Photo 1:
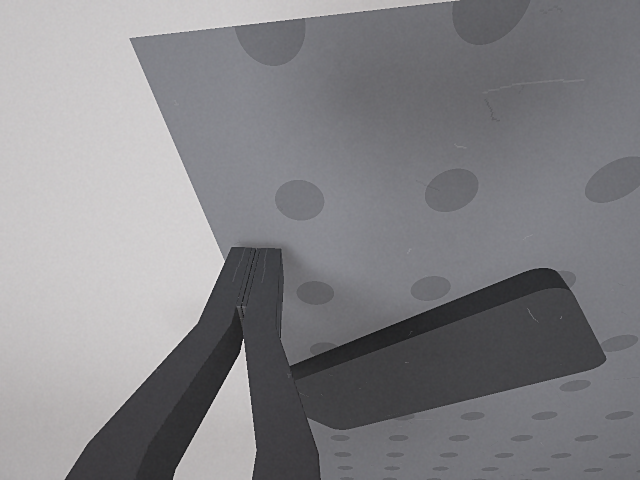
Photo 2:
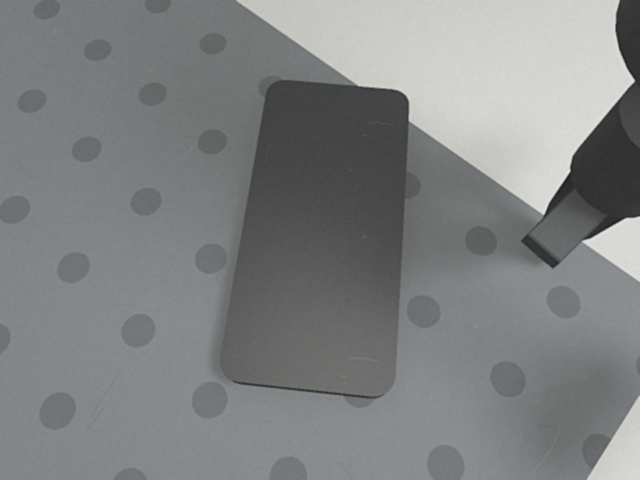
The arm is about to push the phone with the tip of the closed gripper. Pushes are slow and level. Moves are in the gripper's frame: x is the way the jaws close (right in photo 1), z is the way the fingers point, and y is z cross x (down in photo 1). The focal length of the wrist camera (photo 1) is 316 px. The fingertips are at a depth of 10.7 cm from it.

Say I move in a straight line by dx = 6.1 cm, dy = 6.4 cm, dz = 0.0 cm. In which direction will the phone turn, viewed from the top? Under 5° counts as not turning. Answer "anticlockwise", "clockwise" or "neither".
neither
